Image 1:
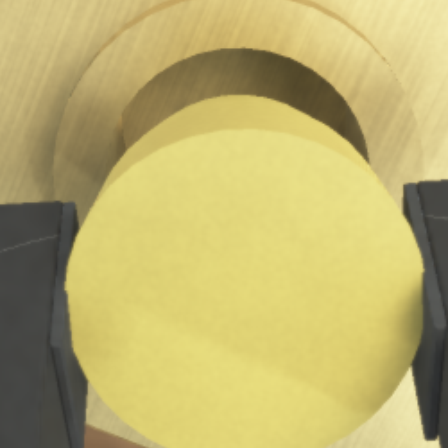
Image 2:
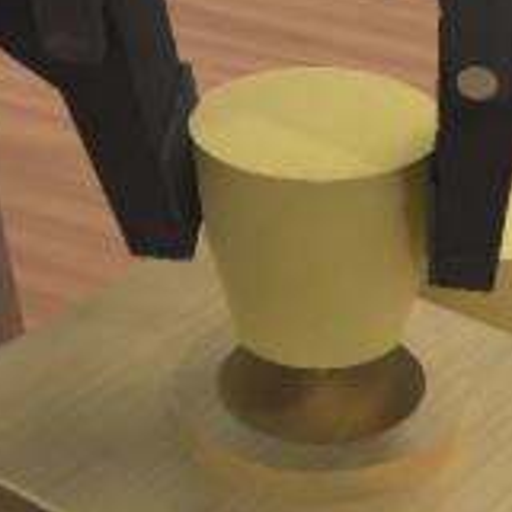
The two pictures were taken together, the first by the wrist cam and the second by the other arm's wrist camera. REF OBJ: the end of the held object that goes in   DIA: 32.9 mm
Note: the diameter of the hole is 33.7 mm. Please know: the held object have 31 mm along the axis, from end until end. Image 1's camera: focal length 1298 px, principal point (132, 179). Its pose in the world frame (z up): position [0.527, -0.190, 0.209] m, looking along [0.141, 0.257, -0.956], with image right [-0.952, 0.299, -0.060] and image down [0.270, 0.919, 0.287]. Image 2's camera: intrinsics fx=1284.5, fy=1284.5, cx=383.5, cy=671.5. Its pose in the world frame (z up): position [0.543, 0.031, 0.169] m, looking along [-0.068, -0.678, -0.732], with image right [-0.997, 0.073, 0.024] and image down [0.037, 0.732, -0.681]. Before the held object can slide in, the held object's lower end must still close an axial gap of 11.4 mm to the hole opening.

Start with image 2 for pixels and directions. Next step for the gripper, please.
It's lined up and straight, so slide it straight in.
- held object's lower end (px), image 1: (238, 206)
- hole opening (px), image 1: (236, 177)
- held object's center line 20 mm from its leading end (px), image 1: (241, 265)
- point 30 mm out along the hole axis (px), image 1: (241, 259)
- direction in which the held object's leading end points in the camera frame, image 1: [0.06, -0.29, 0.96]
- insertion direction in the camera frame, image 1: [0.06, -0.29, 0.96]
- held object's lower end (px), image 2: (319, 317)
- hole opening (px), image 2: (321, 380)
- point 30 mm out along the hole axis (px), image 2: (318, 202)
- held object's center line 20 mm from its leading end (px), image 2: (318, 193)
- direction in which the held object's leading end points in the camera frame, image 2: [-0.03, 0.68, 0.73]
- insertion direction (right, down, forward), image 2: [-0.02, 0.68, 0.73]
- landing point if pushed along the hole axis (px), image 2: (320, 380)
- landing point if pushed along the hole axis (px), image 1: (236, 179)
